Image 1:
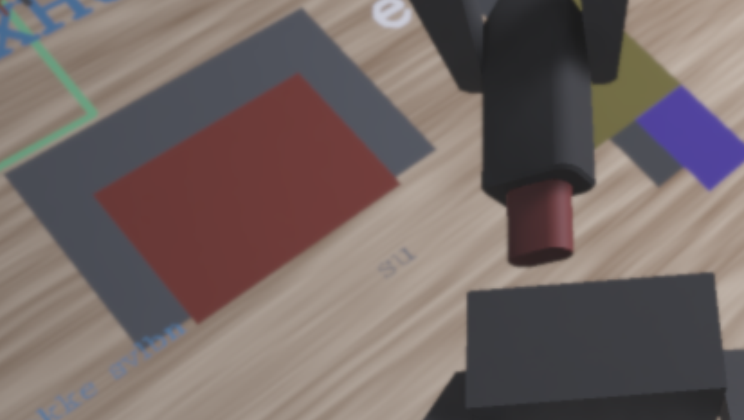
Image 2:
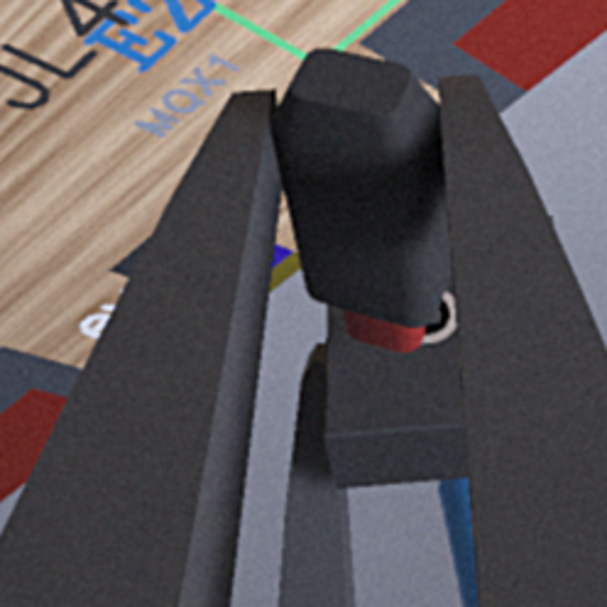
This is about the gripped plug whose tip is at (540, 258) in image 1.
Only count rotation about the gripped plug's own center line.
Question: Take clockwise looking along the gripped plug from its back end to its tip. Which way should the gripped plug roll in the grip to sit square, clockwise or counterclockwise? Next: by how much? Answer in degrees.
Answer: Counterclockwise, 22°

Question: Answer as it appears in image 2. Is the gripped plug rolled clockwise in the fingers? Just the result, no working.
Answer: Yes

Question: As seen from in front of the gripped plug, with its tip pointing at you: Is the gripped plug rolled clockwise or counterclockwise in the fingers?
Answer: Counterclockwise
